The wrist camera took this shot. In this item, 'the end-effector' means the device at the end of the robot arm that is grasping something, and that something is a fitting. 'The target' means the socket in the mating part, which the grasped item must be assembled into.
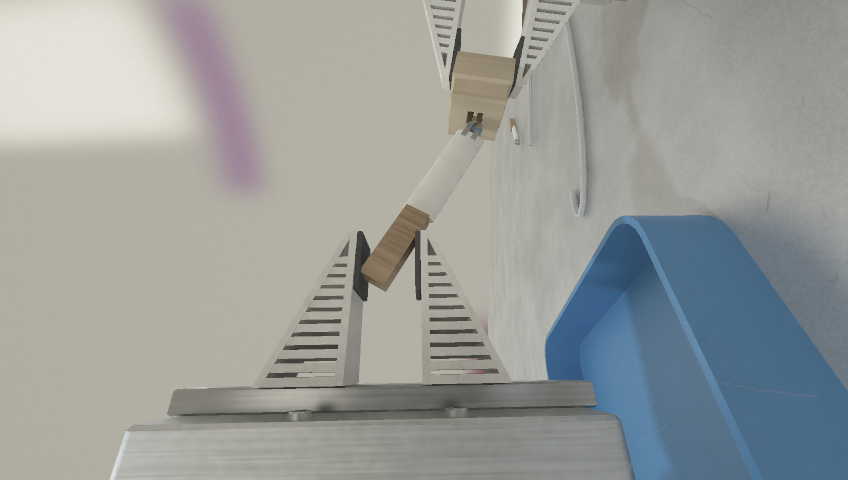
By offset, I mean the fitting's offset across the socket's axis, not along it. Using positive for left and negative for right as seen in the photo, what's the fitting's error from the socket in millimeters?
-1.9 mm
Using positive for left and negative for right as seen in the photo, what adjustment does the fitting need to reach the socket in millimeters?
+1.9 mm
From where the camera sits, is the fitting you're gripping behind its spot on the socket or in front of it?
Behind
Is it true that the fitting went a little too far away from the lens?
Yes
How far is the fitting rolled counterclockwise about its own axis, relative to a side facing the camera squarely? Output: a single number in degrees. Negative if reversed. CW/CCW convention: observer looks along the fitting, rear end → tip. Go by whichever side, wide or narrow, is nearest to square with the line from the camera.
17
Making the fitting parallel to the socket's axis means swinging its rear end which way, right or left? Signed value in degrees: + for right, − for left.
18
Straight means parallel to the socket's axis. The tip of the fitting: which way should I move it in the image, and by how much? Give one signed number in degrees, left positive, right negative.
18°
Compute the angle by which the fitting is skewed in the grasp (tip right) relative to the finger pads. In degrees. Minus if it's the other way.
30
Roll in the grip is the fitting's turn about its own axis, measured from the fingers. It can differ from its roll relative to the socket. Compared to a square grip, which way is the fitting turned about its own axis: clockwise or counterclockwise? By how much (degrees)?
1 deg clockwise
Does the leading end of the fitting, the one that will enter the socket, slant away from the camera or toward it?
away
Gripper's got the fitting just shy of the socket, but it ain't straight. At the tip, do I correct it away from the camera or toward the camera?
Toward
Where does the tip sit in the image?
[478, 124]
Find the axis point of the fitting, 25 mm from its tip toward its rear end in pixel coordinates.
[450, 166]
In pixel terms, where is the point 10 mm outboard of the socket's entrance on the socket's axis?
[471, 137]
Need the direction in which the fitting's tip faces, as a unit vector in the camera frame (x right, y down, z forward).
[0.49, -0.77, 0.40]
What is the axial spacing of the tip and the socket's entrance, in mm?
2.0
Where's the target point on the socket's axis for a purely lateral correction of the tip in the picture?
[474, 122]
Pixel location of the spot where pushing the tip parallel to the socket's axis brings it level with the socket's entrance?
[479, 121]
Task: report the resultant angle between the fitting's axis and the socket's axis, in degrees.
18
